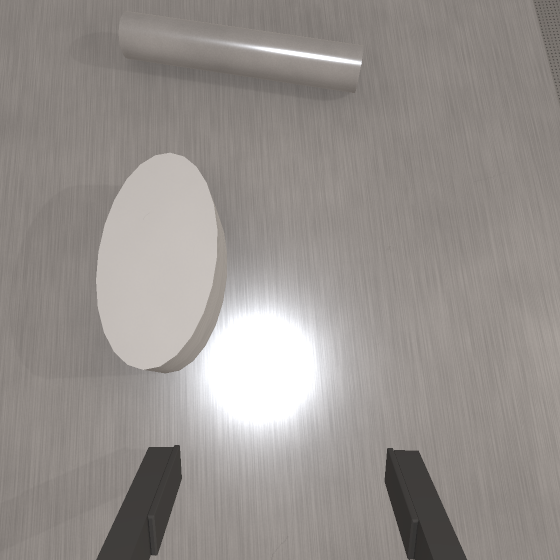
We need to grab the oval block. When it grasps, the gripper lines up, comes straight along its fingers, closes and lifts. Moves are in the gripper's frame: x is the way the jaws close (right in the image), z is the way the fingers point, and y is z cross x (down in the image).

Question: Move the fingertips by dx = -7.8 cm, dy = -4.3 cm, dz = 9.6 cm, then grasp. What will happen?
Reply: A finger hits the oval block on the way in.

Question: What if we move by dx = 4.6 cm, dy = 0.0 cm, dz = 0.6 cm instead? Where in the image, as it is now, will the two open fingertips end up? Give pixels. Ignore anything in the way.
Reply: [313, 451] and [511, 454]

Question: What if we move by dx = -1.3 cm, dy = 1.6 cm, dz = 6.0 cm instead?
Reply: [184, 407] and [329, 408]
